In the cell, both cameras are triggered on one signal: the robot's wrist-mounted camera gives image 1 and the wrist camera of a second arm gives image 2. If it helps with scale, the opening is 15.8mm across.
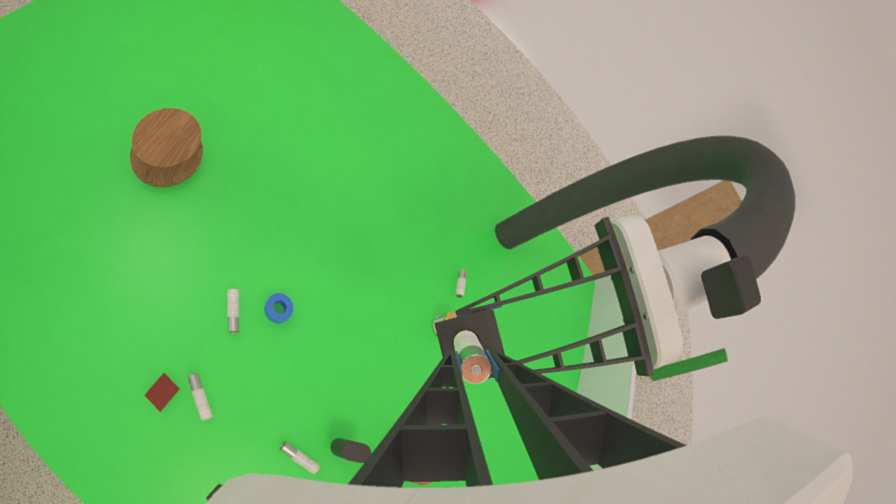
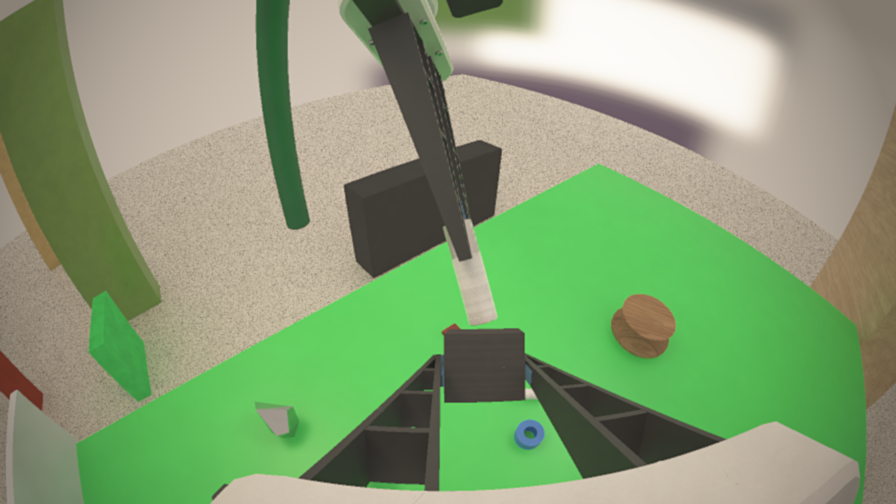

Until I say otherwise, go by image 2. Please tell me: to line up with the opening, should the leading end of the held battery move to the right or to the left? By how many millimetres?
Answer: Left, 0.7 mm

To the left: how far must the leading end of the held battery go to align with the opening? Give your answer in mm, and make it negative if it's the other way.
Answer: 0.7

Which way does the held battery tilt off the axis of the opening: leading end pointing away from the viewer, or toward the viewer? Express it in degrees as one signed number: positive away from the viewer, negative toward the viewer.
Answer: 15

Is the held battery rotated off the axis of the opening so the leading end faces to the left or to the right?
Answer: Right

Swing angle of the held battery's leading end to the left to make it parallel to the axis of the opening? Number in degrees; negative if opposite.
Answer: 14
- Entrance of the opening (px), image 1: [467, 342]
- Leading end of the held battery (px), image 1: [465, 342]
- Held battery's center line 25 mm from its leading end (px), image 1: [470, 354]
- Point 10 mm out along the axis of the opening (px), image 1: [463, 343]
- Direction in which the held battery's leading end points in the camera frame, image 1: [-0.03, -0.01, 1.00]
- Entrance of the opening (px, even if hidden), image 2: [482, 330]
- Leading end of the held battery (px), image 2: [483, 321]
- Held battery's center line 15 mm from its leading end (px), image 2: [475, 292]
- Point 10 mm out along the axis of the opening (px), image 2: [482, 310]
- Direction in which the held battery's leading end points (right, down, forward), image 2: [0.26, 0.96, -0.03]
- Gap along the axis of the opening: 4.3 mm
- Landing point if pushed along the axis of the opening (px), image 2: [483, 330]
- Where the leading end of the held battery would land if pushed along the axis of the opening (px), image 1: [467, 341]

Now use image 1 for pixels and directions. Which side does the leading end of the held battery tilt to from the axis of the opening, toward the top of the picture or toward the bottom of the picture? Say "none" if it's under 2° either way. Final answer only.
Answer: Up

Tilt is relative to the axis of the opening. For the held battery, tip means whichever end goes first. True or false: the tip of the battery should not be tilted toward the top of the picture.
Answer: True

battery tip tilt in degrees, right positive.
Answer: -16

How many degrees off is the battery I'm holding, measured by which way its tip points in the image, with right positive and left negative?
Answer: -16°
